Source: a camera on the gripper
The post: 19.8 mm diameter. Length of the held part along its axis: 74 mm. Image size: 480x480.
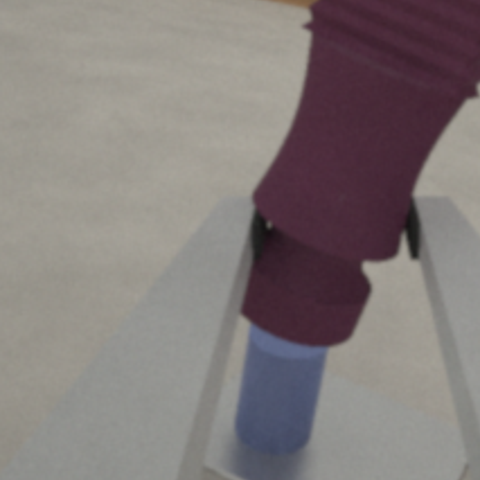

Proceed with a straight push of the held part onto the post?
Not yet. Tilt the held part's upper end 11° to the left, pivoting on its bottom. Move the held part 0.7 mm to the right and 14.9 mm further from the camera. Then slide it straight on.
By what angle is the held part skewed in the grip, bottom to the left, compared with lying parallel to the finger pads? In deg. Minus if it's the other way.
+21
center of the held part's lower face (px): (291, 306)
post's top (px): (289, 334)
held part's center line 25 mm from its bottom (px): (333, 204)
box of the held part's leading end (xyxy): [226, 270, 353, 348]
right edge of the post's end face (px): (330, 341)
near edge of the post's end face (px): (285, 357)
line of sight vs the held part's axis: 62°
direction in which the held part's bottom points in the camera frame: [-0.36, 0.88, 0.32]
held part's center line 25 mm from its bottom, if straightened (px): (310, 199)
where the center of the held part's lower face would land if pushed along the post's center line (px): (280, 369)
